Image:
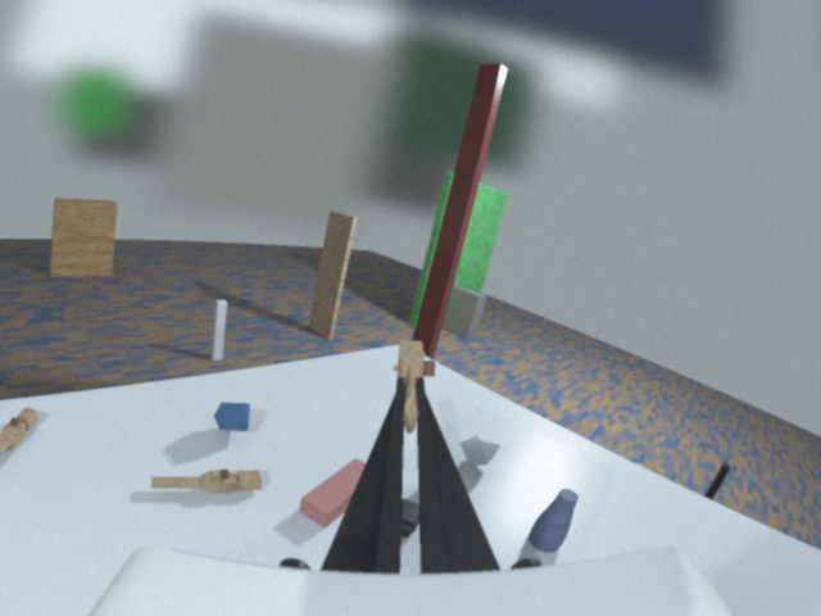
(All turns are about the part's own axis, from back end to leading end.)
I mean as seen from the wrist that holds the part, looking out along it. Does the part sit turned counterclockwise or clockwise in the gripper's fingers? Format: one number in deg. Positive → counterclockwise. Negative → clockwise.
-3
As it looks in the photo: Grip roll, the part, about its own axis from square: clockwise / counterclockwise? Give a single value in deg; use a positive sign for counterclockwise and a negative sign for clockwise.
-3
